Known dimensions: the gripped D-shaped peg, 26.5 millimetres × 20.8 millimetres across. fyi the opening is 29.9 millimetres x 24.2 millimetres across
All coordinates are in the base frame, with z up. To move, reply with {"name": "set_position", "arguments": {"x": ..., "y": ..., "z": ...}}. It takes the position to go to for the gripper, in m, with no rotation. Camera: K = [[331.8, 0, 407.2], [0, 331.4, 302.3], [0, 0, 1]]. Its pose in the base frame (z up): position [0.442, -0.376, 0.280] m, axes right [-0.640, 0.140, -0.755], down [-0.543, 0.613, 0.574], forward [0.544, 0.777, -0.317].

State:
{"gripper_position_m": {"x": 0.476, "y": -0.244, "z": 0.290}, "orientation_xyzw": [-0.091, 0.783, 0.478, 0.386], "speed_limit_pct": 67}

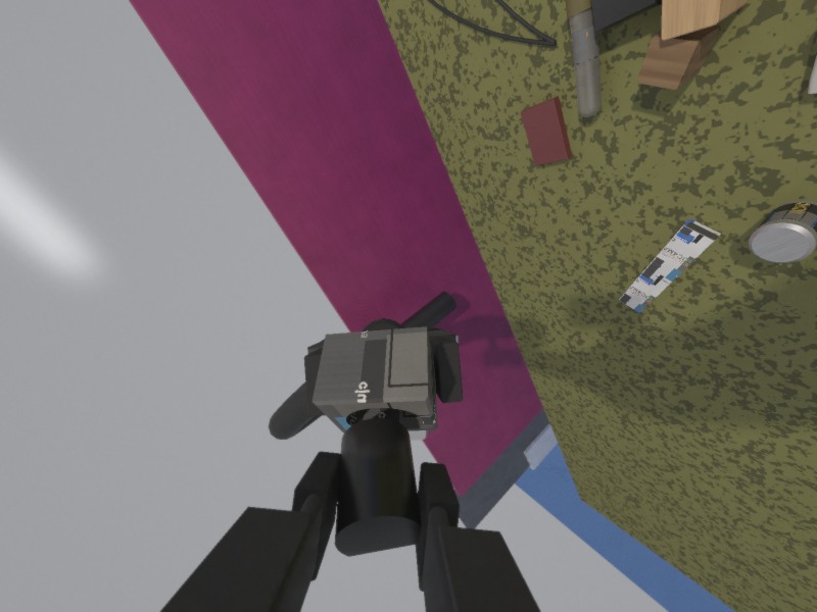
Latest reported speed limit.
67%
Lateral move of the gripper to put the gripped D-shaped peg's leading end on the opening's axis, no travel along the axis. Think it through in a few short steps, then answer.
Now at {"x": 0.476, "y": -0.244, "z": 0.290}
Move by {"x": -0.003, "y": -0.005, "z": -0.003}
x: 0.476 - 0.003 = 0.473
y: -0.244 - 0.005 = -0.249
z: 0.290 - 0.003 = 0.287
Answer: {"name": "set_position", "arguments": {"x": 0.473, "y": -0.249, "z": 0.287}}
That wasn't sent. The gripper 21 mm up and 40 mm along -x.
{"name": "set_position", "arguments": {"x": 0.436, "y": -0.244, "z": 0.311}}
